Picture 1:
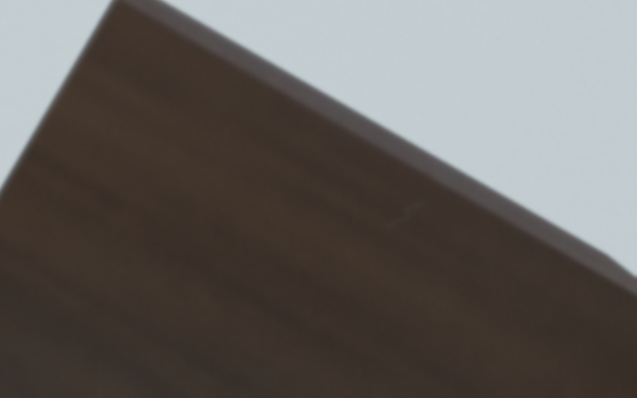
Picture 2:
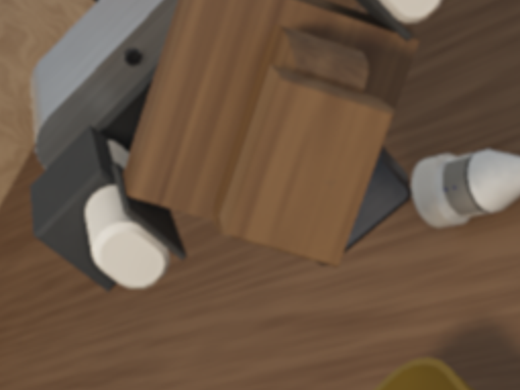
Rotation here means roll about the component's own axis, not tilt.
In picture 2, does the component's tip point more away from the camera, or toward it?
toward

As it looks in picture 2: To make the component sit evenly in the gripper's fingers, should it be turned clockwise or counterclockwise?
clockwise

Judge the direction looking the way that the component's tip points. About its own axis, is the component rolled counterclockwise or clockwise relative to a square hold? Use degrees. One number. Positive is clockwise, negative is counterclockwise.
26.8

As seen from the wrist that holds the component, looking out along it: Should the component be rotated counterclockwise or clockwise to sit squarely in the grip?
counterclockwise
